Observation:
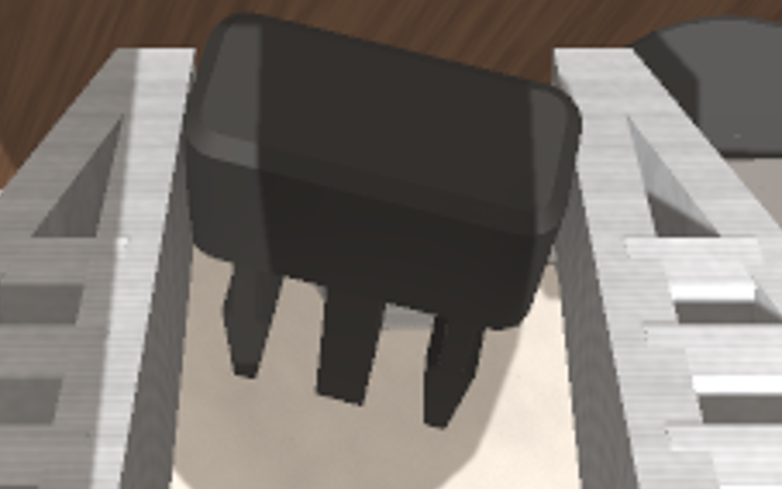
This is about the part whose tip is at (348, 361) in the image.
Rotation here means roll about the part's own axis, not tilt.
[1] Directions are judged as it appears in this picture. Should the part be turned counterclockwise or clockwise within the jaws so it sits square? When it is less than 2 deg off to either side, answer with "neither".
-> counterclockwise

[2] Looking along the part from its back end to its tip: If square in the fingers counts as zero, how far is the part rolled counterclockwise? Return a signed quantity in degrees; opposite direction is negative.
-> -14

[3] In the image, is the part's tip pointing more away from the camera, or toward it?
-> away

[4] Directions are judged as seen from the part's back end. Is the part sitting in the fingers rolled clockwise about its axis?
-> yes

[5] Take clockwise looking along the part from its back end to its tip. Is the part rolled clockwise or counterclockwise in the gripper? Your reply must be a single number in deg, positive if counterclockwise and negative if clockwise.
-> -14
